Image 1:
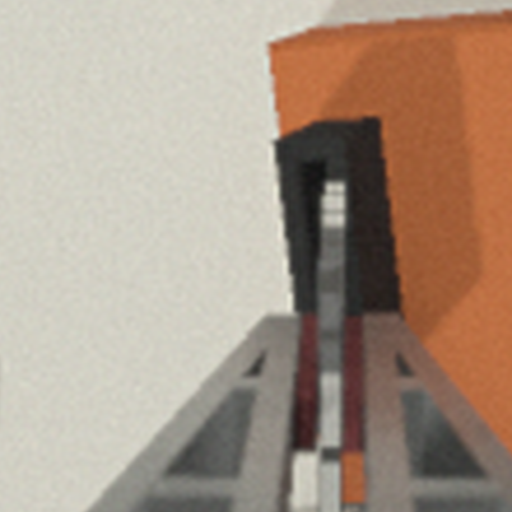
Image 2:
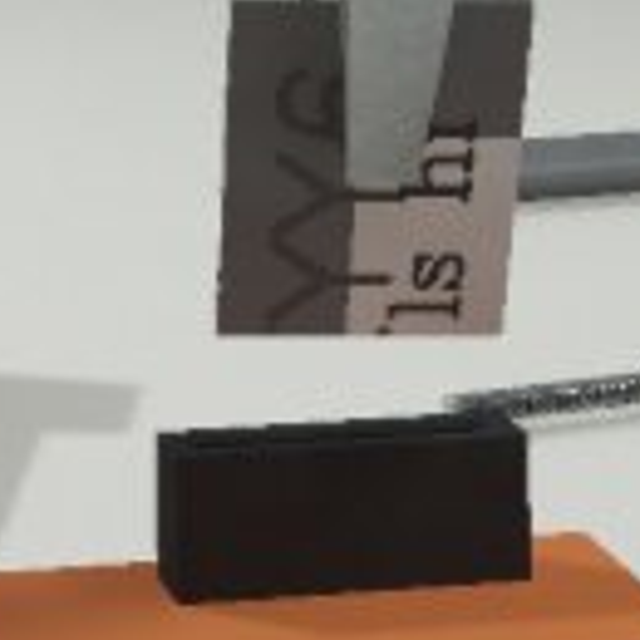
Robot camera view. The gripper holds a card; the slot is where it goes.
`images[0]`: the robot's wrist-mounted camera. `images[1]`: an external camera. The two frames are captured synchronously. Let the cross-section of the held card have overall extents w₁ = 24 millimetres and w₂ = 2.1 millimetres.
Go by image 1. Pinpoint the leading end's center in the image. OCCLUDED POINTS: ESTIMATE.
[334, 290]
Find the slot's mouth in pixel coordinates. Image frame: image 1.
[323, 268]
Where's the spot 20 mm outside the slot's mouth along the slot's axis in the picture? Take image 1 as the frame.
[253, 320]
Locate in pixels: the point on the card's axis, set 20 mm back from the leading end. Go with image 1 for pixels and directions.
[332, 348]
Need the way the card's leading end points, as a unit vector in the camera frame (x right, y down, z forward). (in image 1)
[-0.01, -0.13, 0.99]
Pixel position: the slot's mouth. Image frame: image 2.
[341, 433]
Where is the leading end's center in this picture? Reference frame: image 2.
[357, 331]
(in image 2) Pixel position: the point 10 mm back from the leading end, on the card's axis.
[365, 229]
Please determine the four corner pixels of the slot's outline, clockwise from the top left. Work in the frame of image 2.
[193, 437], [477, 419], [488, 428], [201, 447]
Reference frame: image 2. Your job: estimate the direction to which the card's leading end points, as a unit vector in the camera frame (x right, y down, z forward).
[-0.01, 0.88, 0.48]
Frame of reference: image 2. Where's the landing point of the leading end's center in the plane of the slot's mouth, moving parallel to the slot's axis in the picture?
[358, 448]
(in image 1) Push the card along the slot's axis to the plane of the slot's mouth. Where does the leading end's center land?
[365, 265]
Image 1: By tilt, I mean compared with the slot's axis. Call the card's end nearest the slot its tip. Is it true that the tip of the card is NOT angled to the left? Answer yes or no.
no
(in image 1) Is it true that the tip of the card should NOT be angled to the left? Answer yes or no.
yes
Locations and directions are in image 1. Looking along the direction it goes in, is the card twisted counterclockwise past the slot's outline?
No.
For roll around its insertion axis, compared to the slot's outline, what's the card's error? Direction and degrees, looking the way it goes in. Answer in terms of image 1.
Clockwise 8°
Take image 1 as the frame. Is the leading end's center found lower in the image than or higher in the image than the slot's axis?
Higher
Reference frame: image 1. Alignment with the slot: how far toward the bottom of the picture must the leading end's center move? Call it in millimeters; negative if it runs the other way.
0.8
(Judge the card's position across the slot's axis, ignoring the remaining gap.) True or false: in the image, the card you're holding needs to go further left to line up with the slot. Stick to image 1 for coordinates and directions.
True
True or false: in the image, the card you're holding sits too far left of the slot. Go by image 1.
False
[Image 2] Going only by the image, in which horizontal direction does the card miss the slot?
Rightward
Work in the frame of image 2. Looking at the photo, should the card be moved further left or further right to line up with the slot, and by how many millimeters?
Further left, 1.5 mm
